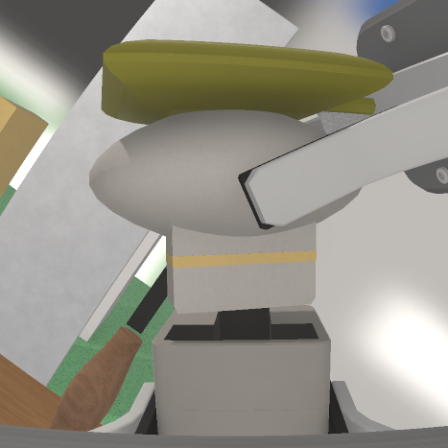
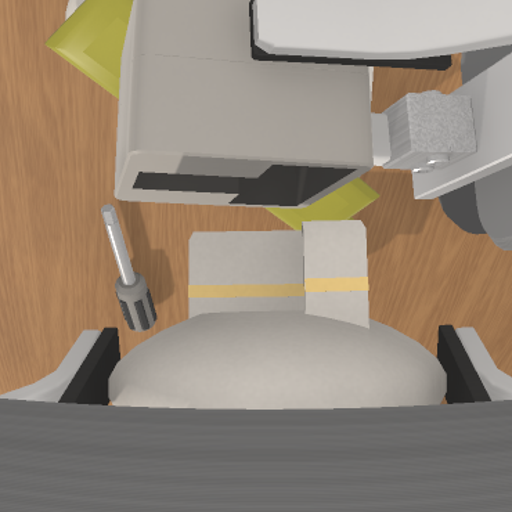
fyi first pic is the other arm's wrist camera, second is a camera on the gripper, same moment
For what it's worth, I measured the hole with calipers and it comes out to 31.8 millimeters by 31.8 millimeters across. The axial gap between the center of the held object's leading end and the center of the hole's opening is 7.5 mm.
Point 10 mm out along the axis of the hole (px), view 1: (242, 279)
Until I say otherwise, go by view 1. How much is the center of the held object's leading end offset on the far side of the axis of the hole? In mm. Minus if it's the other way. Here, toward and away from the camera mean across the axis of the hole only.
-7.9
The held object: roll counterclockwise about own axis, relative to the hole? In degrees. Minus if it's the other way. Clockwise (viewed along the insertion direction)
17
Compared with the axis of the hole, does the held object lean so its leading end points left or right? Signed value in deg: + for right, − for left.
0
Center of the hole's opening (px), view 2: (231, 185)
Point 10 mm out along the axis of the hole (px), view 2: (231, 246)
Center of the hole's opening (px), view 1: (242, 321)
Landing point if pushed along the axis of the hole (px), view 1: (230, 330)
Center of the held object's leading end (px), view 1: (229, 296)
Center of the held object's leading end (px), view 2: (275, 234)
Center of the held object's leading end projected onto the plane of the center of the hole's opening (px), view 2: (274, 190)
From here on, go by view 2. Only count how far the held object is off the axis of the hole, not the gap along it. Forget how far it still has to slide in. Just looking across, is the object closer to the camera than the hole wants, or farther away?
farther away
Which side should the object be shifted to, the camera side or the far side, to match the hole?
The camera side, 4.4 mm.
